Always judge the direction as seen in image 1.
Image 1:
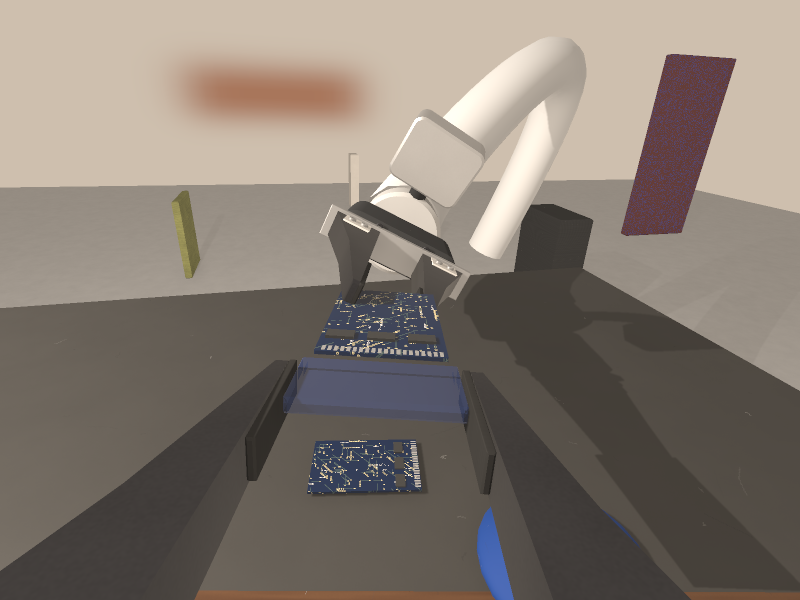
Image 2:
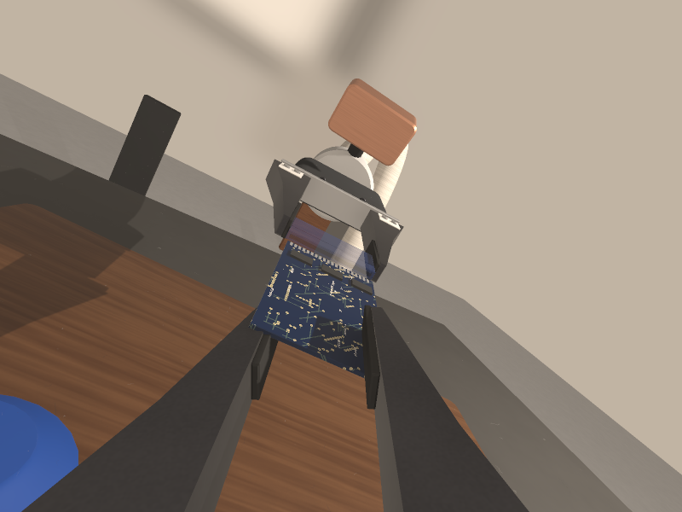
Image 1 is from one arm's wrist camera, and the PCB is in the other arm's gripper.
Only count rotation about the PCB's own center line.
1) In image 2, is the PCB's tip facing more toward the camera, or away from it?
away

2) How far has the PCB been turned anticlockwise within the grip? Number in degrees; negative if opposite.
23

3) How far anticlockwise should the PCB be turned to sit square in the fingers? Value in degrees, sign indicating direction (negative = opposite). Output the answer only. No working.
-23
